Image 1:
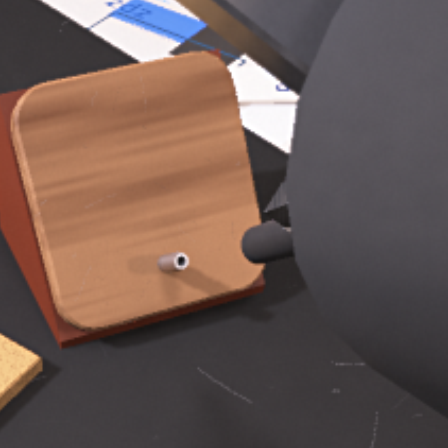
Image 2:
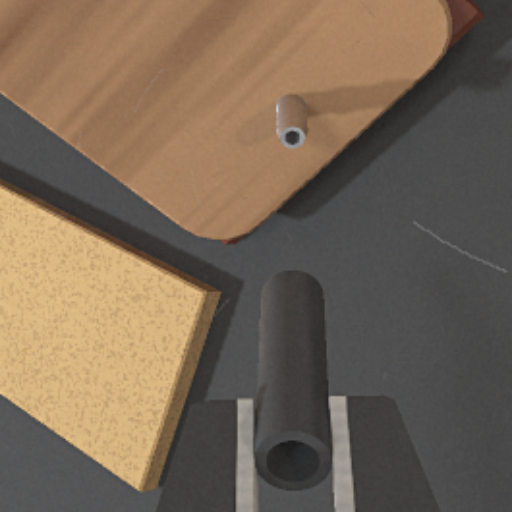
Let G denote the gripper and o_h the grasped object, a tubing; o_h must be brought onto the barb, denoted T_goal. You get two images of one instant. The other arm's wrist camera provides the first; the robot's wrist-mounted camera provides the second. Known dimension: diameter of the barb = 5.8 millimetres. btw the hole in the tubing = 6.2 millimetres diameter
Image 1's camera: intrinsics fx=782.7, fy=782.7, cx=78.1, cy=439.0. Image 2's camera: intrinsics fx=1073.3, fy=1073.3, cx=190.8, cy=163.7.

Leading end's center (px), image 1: (257, 245)
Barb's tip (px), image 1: (181, 261)
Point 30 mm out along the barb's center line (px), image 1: (226, 254)
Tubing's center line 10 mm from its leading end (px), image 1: (279, 238)
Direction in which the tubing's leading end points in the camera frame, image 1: [-0.28, -0.09, 0.96]
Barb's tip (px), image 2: (292, 137)
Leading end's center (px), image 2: (292, 295)
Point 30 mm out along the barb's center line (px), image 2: (296, 228)
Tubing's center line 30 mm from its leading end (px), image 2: (292, 434)
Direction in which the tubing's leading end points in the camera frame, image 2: [0.08, -0.45, 0.89]
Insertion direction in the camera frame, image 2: [0.06, -0.51, 0.86]
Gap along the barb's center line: 0.0481 m
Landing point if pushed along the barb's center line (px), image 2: (286, 135)
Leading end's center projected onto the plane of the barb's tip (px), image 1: (179, 257)
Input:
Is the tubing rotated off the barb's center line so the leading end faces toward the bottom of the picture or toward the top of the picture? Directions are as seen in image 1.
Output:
Down
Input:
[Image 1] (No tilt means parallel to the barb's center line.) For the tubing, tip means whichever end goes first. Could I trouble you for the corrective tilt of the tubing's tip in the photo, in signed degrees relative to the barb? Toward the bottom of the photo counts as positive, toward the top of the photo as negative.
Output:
-4°
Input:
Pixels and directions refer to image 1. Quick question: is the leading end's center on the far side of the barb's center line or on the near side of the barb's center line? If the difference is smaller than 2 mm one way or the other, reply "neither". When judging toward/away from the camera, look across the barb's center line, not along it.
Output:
neither
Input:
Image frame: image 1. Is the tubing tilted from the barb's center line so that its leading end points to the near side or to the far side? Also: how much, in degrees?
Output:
Near side, 2°
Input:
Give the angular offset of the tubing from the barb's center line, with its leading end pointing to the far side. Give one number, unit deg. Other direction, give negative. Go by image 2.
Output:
4
